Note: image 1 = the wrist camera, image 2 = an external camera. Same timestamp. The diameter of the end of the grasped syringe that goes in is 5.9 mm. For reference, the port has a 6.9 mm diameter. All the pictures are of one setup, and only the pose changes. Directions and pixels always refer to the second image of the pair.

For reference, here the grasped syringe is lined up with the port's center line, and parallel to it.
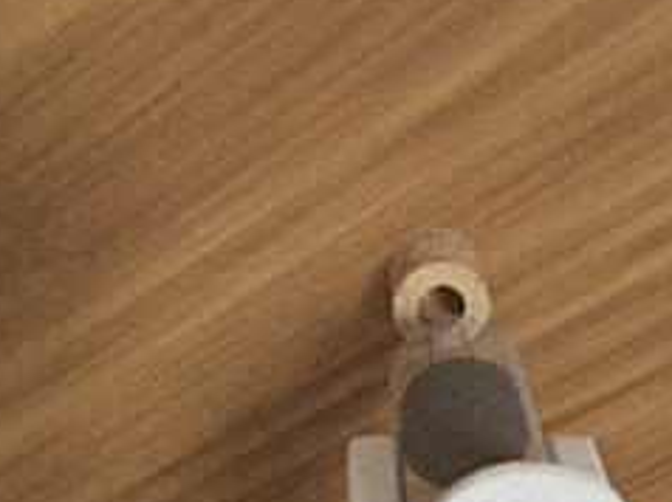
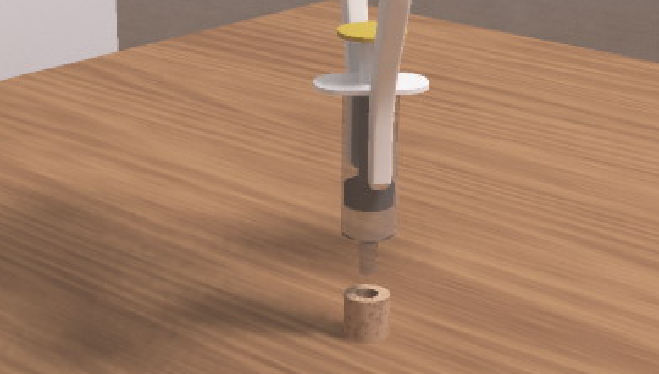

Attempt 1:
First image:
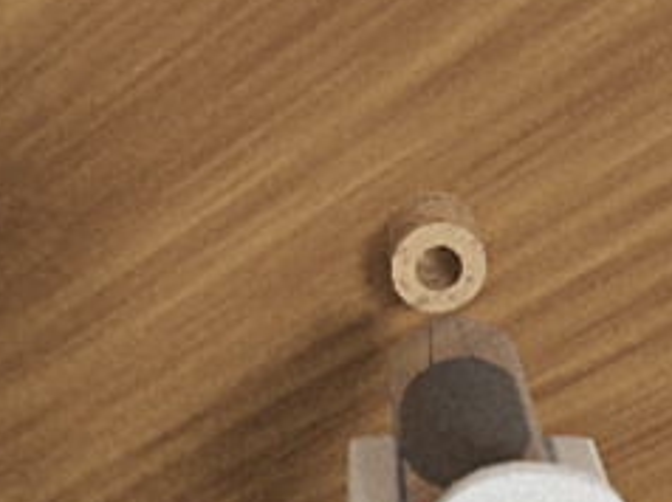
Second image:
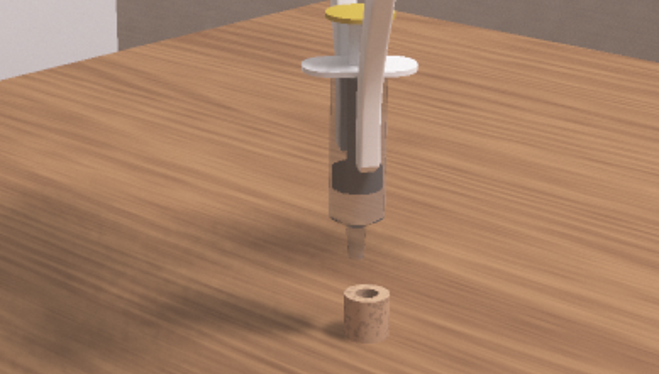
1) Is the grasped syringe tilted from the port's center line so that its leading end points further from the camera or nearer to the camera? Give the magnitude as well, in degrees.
0°

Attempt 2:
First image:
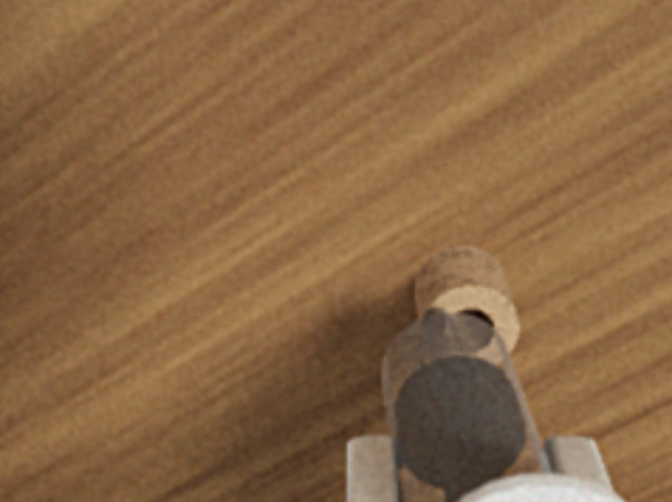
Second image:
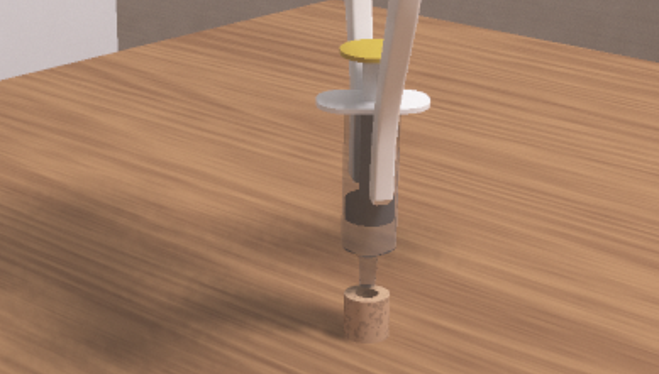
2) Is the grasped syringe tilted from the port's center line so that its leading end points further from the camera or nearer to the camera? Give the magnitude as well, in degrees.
2° further

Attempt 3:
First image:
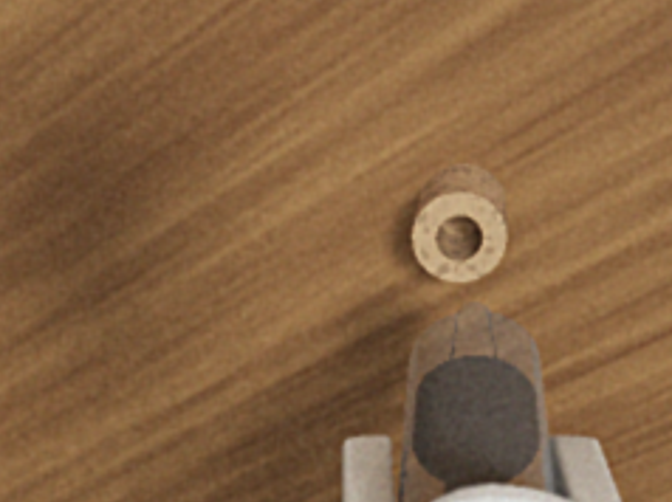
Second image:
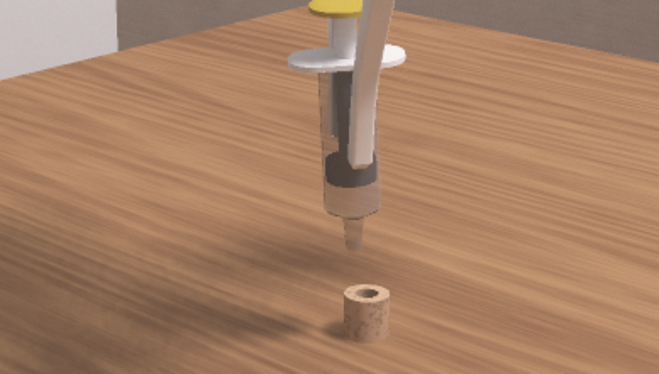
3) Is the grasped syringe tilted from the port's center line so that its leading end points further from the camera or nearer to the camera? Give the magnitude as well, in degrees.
3° further
